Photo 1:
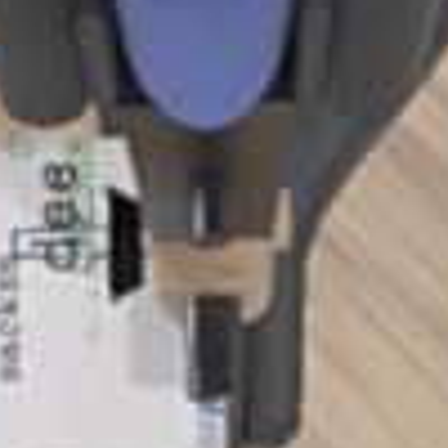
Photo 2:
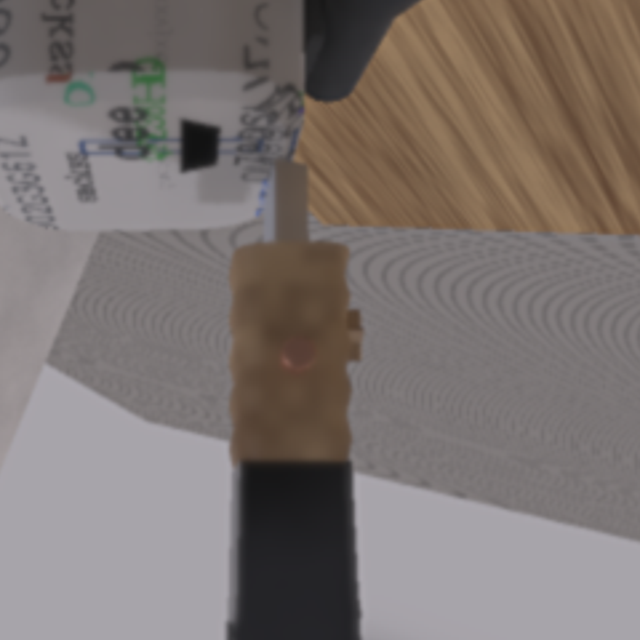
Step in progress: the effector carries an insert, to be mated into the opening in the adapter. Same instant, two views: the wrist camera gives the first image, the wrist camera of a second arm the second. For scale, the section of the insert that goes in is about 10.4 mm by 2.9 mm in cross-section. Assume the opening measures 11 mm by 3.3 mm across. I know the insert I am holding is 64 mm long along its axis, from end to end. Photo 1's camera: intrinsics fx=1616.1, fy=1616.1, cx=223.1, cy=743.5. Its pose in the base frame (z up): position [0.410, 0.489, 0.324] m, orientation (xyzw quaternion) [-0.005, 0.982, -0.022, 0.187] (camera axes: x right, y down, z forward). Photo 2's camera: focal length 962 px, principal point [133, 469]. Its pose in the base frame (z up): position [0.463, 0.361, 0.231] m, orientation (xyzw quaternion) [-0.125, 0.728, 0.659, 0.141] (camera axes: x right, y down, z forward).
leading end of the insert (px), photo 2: [285, 181]
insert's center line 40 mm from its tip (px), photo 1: [206, 71]
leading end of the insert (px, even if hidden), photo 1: [212, 276]
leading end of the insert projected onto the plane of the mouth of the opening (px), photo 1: [212, 282]
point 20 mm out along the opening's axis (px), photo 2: [200, 381]
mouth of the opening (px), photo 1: [126, 243]
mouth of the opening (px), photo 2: [199, 147]

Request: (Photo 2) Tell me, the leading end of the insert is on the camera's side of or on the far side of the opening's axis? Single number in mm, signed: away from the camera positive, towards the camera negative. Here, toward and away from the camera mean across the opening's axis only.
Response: 4.1

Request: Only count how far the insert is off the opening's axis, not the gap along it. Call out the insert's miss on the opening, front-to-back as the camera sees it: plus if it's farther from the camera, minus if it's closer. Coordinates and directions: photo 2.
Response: +4.1 mm
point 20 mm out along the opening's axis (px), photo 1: [110, 153]
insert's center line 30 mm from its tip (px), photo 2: [288, 524]
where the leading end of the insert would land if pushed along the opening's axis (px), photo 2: [285, 163]

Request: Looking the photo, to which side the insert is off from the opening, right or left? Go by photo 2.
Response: Right

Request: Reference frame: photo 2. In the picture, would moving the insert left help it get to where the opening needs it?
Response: Yes
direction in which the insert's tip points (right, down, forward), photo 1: [0.00, 0.03, 1.00]
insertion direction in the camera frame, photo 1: [0.00, 0.03, 1.00]
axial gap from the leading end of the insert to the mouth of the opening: 1.6 mm
